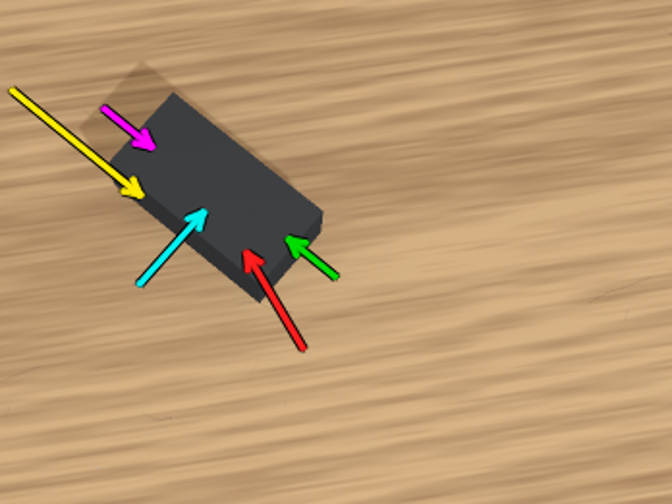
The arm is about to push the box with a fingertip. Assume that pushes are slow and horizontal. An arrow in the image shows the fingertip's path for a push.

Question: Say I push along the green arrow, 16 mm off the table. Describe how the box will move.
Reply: It slides along with almost no turn.
